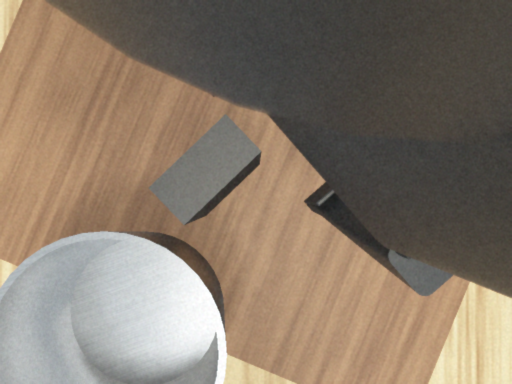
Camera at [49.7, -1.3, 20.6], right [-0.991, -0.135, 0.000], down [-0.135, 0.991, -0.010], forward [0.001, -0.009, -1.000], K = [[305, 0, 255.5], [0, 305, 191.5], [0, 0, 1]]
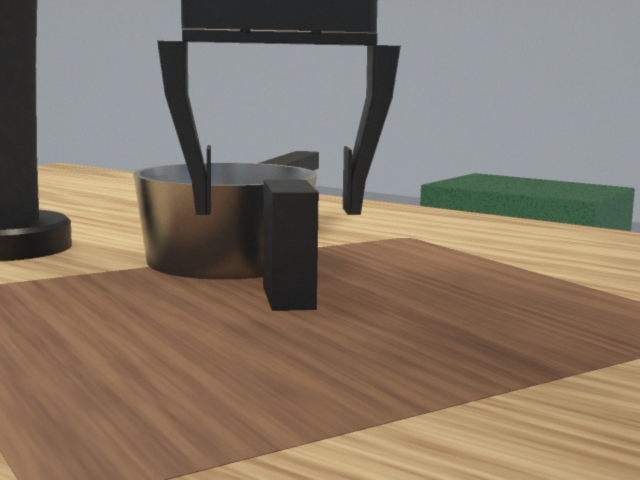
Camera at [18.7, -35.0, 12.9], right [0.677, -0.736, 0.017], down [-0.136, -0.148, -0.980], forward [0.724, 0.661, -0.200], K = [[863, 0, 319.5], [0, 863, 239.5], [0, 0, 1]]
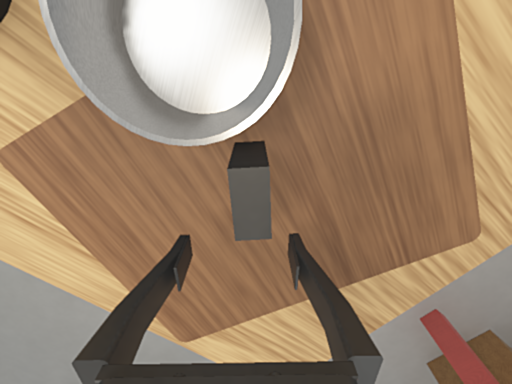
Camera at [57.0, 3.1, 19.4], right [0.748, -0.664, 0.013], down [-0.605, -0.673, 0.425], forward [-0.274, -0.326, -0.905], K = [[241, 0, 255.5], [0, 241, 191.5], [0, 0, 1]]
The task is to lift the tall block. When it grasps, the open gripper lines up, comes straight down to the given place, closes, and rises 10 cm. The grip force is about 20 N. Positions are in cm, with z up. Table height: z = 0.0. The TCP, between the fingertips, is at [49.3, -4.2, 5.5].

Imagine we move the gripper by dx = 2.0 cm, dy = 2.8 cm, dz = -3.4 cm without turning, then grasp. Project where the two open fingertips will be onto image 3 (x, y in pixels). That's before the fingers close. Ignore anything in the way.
[191, 181] and [279, 181]

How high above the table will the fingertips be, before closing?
2.1 cm

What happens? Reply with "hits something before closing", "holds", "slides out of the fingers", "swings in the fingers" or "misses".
holds
